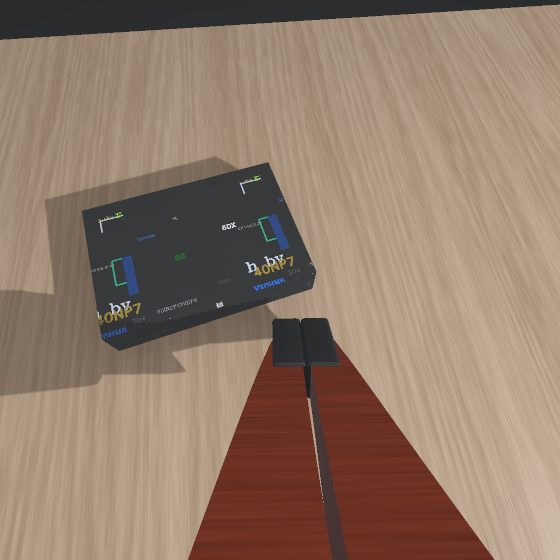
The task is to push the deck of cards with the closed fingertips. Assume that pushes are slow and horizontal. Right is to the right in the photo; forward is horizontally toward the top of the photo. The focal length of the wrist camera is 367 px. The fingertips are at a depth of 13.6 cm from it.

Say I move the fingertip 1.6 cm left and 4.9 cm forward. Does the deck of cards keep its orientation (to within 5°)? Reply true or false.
false

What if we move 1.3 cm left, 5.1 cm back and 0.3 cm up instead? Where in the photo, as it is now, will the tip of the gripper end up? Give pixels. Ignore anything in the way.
(261, 494)

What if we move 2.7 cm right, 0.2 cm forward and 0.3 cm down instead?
(369, 330)

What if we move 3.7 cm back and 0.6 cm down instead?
(301, 444)

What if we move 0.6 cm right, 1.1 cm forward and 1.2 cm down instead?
(313, 316)
